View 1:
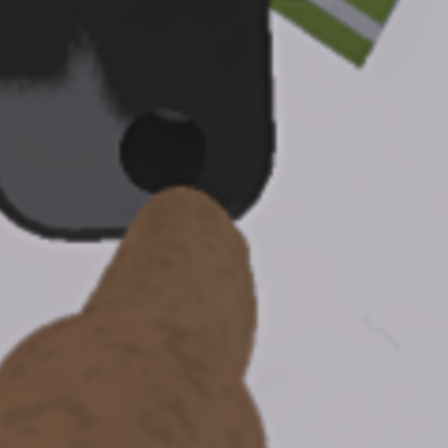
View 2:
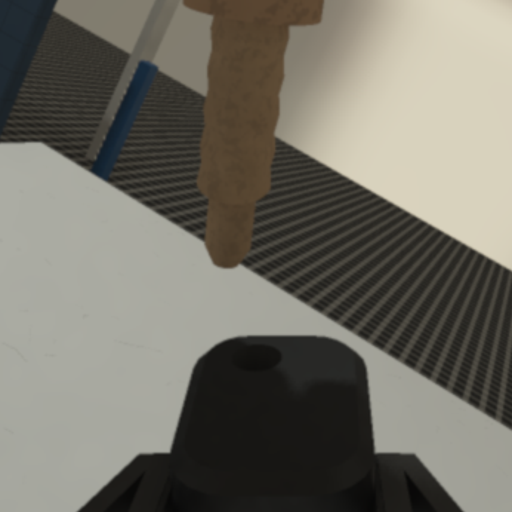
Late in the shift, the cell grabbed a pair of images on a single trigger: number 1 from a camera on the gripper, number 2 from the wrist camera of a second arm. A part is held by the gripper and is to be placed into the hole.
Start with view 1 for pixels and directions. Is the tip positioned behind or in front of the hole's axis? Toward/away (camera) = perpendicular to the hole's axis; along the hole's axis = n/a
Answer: Behind

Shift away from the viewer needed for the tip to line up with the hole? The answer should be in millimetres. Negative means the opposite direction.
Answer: -2.0

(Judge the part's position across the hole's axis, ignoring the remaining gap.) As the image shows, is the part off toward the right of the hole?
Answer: Yes

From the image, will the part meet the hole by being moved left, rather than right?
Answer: Yes

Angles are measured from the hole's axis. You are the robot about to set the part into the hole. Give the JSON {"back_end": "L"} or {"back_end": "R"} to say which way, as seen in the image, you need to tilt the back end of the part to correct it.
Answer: {"back_end": "R"}

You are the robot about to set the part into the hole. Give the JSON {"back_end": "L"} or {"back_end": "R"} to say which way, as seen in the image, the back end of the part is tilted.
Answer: {"back_end": "L"}
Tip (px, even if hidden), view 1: (213,243)
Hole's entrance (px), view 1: (163,153)
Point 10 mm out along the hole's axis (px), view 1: (157,200)
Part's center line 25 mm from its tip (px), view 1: (139,409)
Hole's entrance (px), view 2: (256,357)
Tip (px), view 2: (225,262)
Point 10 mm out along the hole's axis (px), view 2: (254,283)
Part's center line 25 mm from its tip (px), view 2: (247,56)
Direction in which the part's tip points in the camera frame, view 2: [-0.14, 0.93, 0.35]
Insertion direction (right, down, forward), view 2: [0.00, 0.94, 0.34]
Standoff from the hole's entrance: 11.5 mm
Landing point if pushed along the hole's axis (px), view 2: (229,346)
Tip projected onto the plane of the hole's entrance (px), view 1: (216,184)

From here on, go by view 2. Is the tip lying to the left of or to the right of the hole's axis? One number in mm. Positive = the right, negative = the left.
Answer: -3.3

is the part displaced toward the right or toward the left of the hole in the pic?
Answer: toward the left
